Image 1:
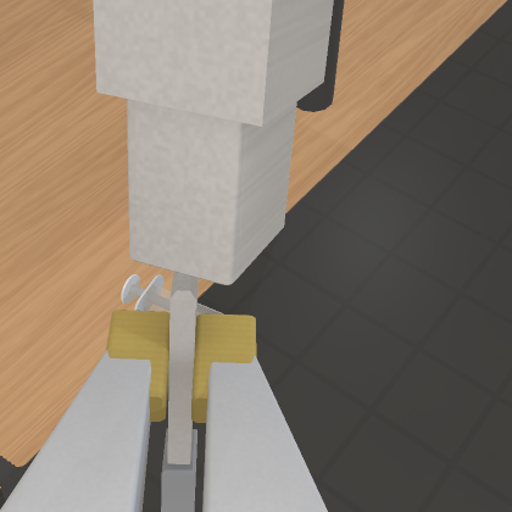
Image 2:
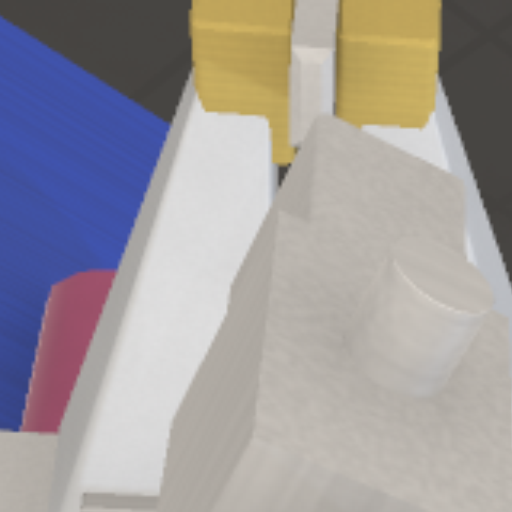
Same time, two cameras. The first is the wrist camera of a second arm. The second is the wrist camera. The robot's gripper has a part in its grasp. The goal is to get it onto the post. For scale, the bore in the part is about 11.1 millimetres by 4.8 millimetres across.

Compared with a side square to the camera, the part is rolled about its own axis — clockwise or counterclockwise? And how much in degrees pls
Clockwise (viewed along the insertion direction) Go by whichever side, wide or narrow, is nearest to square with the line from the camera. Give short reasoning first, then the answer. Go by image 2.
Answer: Across its leading end, its midline runs from (271, 202) to (417, 271)
Square to the camera, that would run from (264, 229) to (426, 245)
So it's rolled about 22° clockwise
Answer: clockwise, 22 degrees

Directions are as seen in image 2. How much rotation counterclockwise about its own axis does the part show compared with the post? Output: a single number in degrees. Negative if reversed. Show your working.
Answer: Across its leading end, its midline runs from (271, 202) to (417, 271)
Matched to the post, that would run from (264, 231) to (426, 243)
So it's rolled about 24° clockwise
Answer: -24

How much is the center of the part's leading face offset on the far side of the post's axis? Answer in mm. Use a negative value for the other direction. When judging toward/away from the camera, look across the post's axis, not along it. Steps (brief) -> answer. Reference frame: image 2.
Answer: Image 2: leading end at (345, 237), post at (310, 103)
Image 1: leading end at (211, 241), post at (185, 277)
Let g be the gap along the axis, d the offset away from image 2's camera, and s the offset to the right in image 2
s ≈ 4.5 mm
In image 2 it looks 11.7 mm out along the axis: 0.45 g + 0.89 d - 0.02 s = 11.7
In image 1 it looks 5.4 mm out along the axis: 0.87 g - 0.49 d - 0.05 s = 5.4
Solving: g = 10.8 mm, d = 7.8 mm
Answer: 7.8

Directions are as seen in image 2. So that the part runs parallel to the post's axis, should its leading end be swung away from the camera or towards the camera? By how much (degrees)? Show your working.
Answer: If it were straight, the part would be seen about 30° from end-on
It's seen about 30° from end-on
Its back end leans 30 - 30 = 0°
Answer: 0 degrees
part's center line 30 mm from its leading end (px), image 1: (221, 30)
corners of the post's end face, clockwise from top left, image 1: (180, 265), (192, 265), (190, 290), (177, 290)
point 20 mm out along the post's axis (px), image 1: (188, 162)
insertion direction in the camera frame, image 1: [-0.09, 0.85, 0.51]
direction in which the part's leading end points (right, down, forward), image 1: [-0.09, 0.85, 0.51]
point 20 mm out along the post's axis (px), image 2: (300, 206)
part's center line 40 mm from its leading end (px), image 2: (329, 487)
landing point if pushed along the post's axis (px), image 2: (349, 181)
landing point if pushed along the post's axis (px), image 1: (208, 304)
